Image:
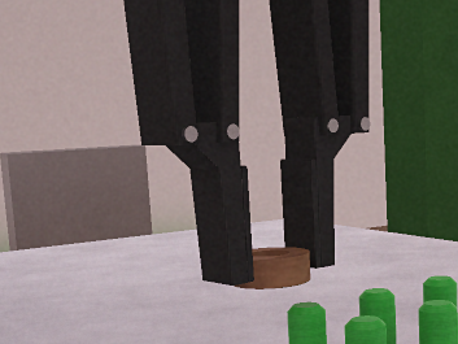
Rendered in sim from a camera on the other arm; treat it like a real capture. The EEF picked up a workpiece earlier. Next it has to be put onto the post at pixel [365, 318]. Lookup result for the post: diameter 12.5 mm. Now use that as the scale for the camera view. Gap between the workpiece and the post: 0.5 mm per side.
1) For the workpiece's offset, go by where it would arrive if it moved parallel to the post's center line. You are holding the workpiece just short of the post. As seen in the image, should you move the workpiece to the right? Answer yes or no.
Yes
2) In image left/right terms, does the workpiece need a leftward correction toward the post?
No
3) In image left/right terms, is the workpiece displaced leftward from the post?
Yes
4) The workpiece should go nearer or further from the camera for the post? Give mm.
Nearer, 29.8 mm.
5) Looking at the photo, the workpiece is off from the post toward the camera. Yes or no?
No
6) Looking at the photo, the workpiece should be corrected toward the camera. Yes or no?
Yes
